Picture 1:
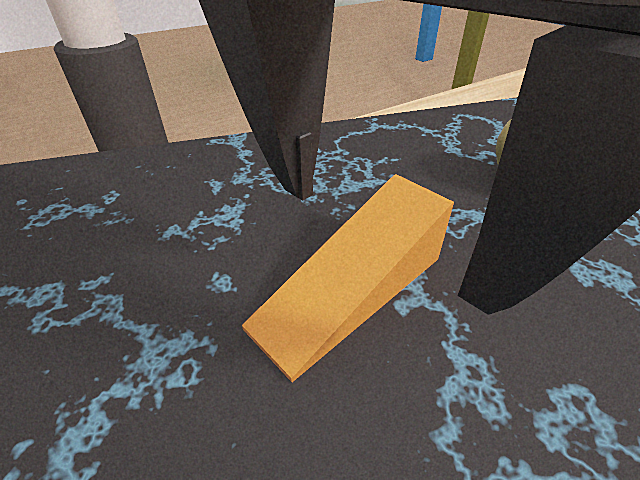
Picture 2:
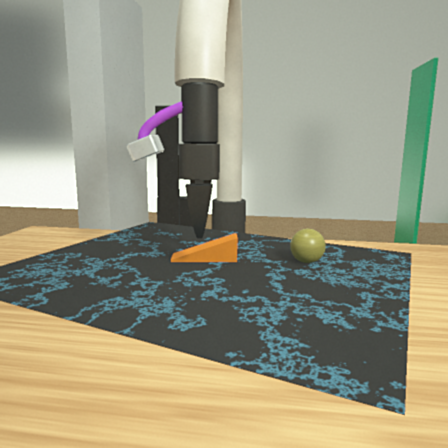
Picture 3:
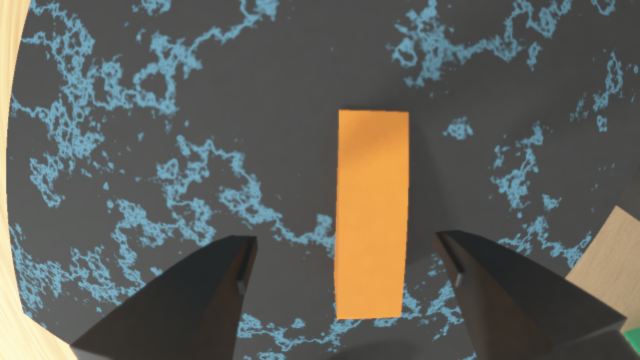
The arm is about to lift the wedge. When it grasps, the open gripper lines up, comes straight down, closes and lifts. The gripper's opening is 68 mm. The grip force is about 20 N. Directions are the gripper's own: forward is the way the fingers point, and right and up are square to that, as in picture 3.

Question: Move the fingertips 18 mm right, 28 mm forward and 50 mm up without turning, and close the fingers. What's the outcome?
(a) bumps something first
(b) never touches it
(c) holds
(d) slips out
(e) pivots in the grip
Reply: b

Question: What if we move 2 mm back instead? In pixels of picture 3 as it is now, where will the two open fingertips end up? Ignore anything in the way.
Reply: (256, 245) and (434, 240)
